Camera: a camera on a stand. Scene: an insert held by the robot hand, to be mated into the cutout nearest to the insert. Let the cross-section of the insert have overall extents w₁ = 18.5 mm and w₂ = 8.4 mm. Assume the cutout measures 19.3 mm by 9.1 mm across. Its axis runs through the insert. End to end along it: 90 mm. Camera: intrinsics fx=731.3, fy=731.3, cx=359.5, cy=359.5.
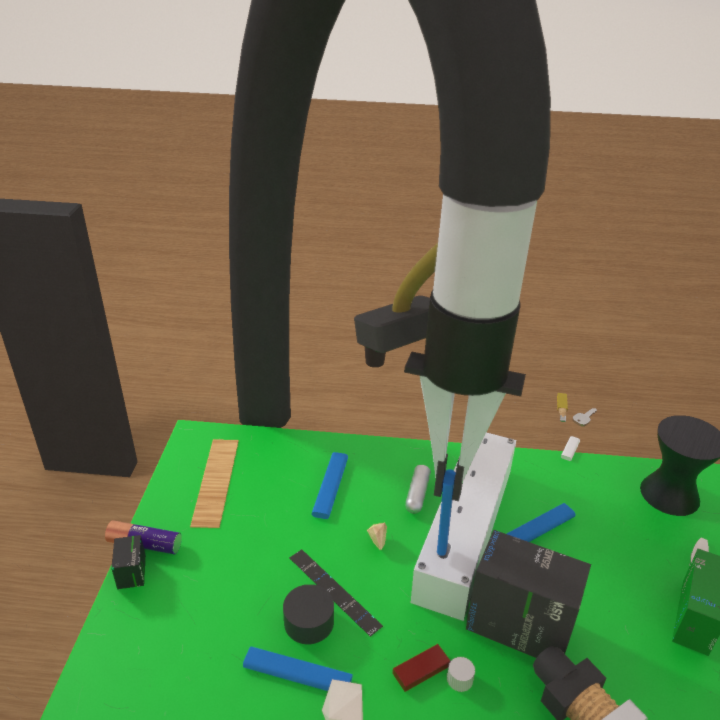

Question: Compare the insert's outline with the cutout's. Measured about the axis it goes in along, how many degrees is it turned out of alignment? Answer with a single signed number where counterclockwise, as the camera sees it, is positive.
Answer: +7.3 degrees

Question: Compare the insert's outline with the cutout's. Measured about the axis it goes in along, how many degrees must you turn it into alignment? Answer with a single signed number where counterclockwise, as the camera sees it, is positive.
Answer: -7.3 degrees

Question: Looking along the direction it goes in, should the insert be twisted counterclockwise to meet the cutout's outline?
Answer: No.

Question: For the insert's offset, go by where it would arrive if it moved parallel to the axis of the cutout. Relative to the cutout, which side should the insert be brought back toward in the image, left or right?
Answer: Right

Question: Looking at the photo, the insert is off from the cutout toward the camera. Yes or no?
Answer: Yes

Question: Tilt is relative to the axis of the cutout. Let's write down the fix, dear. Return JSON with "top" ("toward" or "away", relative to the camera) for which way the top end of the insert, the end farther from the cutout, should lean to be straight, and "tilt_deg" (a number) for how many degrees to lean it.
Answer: {"top": "away", "tilt_deg": 2.1}

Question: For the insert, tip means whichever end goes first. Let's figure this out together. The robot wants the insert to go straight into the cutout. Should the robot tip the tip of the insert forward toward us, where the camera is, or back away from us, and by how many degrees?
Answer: Forward toward us, 2.1 degrees.

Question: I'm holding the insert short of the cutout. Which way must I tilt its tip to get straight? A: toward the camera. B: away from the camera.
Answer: A
